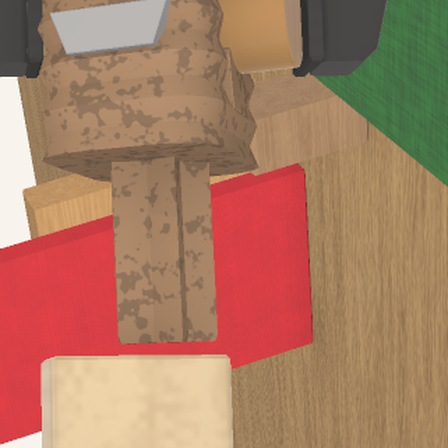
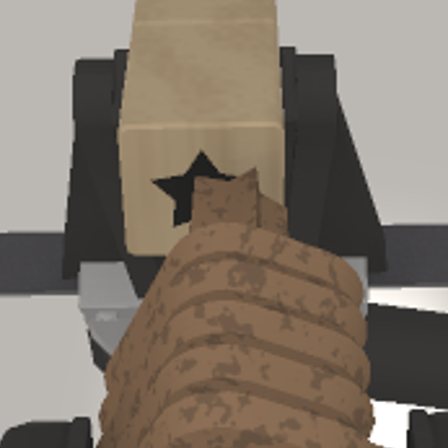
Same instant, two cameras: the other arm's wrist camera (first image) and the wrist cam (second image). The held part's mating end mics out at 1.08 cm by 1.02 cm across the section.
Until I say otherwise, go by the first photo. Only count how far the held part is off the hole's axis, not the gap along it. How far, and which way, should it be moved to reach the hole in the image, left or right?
3 mm left

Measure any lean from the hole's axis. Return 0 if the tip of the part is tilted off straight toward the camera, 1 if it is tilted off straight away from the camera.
1

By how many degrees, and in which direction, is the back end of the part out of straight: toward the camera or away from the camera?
1.7°, toward the camera

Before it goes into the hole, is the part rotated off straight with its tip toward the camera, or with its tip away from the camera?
It's rotated with its tip away from the camera.
